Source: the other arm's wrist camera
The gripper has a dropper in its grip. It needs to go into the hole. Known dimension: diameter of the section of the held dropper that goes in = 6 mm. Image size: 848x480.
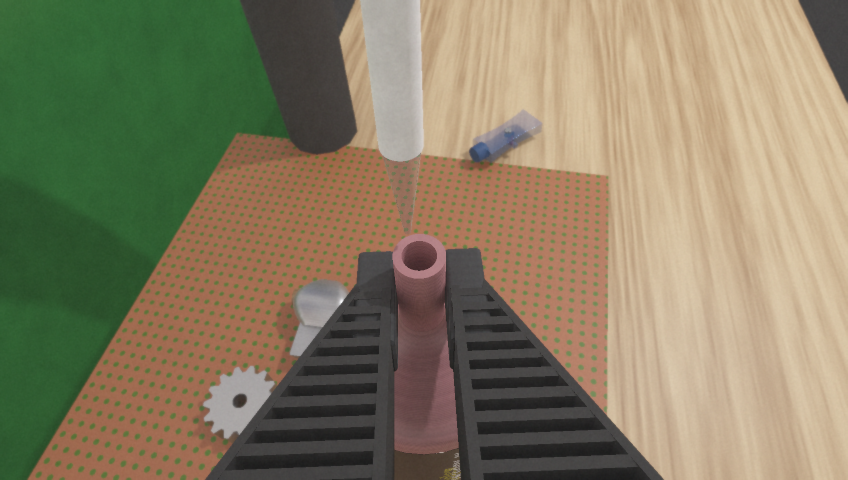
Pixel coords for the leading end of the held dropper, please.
[407, 231]
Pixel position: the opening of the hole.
[419, 255]
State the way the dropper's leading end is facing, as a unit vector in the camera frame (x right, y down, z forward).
[0.02, 0.58, 0.81]
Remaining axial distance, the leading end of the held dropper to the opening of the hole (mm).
2.7 mm
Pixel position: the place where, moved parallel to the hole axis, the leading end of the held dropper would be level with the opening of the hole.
[408, 240]
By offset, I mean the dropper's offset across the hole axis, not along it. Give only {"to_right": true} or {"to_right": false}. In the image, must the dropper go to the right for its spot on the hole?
{"to_right": true}
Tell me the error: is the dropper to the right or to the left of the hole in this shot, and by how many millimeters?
To the left, 1.9 millimeters
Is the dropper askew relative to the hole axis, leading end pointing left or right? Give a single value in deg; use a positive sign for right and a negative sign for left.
0.0
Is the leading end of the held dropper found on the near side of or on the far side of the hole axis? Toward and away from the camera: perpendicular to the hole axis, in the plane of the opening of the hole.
Far side
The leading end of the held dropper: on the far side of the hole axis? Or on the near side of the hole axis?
Far side
